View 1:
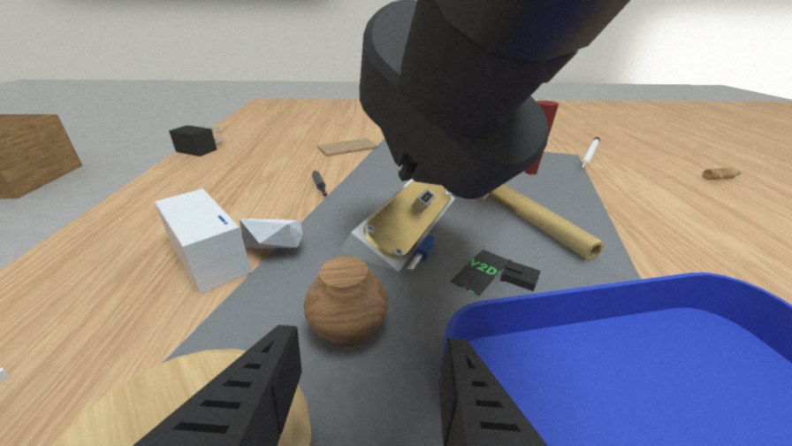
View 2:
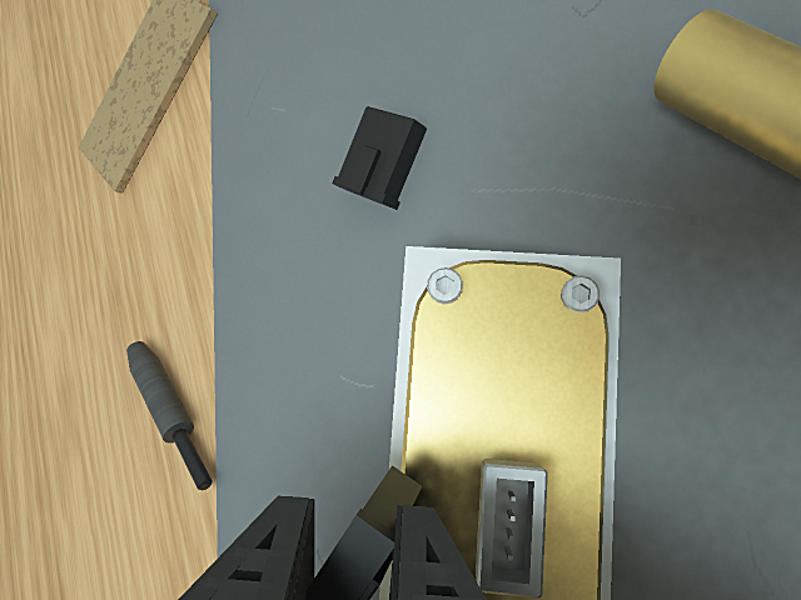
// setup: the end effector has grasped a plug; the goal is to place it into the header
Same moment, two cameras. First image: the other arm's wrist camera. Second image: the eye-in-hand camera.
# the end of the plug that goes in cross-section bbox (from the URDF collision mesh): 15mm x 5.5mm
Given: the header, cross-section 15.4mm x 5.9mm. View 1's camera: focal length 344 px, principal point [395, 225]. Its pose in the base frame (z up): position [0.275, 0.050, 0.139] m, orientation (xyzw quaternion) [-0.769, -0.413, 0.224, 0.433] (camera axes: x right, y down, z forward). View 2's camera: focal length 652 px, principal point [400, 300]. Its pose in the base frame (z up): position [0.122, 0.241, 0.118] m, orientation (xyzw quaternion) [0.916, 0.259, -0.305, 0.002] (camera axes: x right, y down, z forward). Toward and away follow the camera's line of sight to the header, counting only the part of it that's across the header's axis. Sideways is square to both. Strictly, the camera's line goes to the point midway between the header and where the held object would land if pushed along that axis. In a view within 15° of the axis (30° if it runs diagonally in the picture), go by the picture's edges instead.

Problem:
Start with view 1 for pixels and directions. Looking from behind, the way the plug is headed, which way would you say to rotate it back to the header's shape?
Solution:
Counterclockwise.

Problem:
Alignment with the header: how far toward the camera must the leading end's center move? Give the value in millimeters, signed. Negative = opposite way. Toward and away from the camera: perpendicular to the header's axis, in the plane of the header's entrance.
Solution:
+3.4

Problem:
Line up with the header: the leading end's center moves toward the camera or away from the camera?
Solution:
toward

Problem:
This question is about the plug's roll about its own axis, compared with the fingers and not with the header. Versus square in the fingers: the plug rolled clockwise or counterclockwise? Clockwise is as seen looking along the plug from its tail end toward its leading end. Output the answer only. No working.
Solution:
clockwise

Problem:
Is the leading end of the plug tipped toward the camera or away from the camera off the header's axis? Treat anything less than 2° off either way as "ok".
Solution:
away

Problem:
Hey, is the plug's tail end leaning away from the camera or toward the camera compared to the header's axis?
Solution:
toward
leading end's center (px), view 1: [408, 177]
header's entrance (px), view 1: [426, 196]
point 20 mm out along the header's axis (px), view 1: [440, 178]
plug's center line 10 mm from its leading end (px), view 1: [412, 168]
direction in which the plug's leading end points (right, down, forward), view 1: [-0.22, 0.56, 0.80]
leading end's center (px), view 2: [382, 512]
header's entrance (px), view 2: [512, 530]
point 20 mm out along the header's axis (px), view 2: [527, 563]
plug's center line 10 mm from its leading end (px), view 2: [364, 542]
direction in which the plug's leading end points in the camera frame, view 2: [0.22, -0.11, 0.97]
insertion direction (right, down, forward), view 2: [0.08, 0.14, 0.99]
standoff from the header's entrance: 2.7 mm
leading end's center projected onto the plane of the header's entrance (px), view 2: [384, 509]
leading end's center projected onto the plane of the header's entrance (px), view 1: [407, 179]

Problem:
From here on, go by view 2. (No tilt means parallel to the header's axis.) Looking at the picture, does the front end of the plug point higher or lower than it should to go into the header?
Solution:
higher
